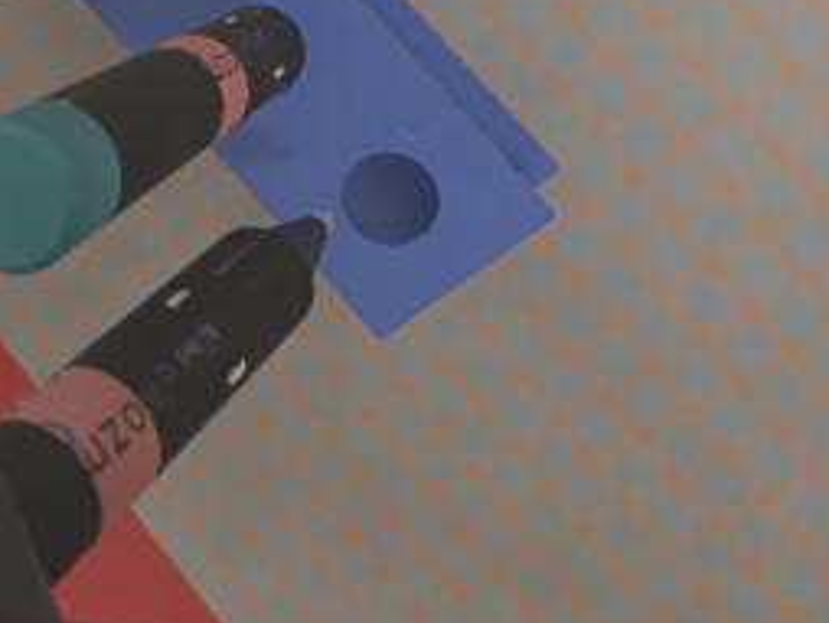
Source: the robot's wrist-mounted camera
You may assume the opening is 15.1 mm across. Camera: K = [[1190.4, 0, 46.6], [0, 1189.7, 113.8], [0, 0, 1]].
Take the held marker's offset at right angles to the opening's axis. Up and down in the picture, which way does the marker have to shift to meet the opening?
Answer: Down
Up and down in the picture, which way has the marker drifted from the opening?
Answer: Up
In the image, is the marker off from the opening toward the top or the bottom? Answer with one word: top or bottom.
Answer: top
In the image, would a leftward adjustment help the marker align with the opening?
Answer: No
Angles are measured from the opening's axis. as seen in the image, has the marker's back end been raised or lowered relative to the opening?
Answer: it's been lowered.
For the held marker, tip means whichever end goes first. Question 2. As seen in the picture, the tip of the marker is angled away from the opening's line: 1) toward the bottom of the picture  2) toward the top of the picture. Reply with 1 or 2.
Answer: 2
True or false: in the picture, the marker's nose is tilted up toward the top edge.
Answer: True
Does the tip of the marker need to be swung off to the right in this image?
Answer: No.
